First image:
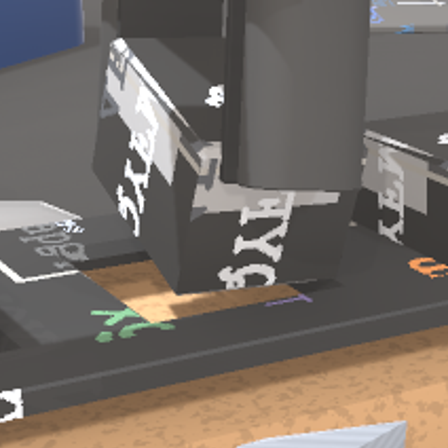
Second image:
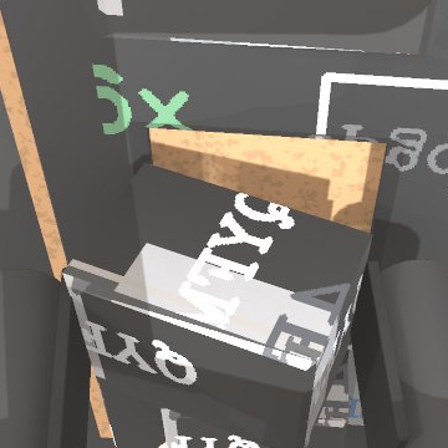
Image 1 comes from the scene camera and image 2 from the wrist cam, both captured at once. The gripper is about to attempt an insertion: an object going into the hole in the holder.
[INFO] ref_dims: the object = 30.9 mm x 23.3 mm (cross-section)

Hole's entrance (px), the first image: [193, 267]
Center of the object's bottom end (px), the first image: [210, 227]
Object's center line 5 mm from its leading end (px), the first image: [216, 196]
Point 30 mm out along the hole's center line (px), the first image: [185, 52]
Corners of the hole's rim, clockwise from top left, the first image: [68, 252], [222, 227], [325, 284], [158, 316]
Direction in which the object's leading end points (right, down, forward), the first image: [-0.25, 0.85, 0.47]
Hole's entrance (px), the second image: [264, 213]
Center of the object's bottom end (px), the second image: [256, 253]
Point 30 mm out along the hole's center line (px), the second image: [248, 389]
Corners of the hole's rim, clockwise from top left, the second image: [143, 135], [388, 151], [364, 278], [160, 265]
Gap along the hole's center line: 5.5 mm
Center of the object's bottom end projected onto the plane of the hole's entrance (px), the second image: [259, 226]
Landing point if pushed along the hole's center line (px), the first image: [211, 266]

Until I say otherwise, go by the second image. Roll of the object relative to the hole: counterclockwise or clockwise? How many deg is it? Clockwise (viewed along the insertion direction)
Clockwise, 1 degree

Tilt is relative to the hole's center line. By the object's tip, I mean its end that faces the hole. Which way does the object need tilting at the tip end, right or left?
Left

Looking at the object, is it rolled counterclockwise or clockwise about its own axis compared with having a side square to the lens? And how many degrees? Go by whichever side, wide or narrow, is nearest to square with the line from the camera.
Counterclockwise, 18 degrees

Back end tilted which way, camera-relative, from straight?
Away from the camera.

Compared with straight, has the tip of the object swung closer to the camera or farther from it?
closer

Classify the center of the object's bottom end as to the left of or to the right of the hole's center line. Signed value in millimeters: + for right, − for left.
-0.5

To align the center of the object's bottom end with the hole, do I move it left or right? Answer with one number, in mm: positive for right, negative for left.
0.5

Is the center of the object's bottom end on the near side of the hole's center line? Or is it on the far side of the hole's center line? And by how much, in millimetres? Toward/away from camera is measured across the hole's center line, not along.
Far side, 2.5 mm

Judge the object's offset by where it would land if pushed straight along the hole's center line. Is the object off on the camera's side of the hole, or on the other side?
the other side

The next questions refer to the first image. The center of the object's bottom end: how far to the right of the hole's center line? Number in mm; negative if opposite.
2.5

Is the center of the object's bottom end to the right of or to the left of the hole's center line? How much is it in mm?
Right, 2.5 mm

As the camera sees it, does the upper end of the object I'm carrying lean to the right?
Yes

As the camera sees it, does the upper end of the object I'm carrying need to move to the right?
No
